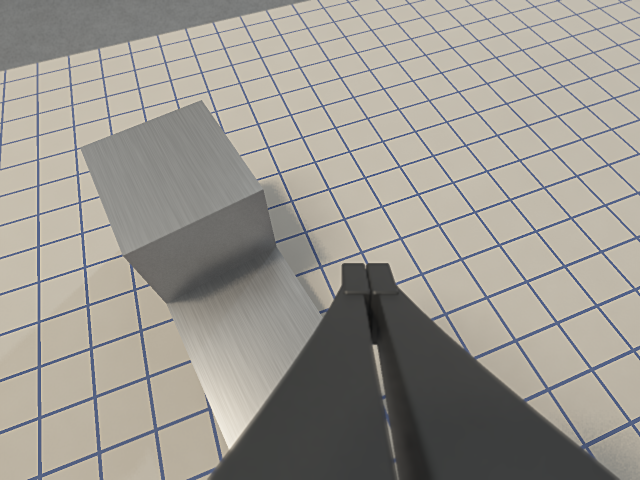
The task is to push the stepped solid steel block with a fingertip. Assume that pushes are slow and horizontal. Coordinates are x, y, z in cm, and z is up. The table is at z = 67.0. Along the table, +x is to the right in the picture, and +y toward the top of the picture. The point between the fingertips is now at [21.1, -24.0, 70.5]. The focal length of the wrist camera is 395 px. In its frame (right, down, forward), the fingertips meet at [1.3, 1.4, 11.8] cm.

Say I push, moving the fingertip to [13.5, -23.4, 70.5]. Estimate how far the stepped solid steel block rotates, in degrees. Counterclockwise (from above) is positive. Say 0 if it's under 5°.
-13
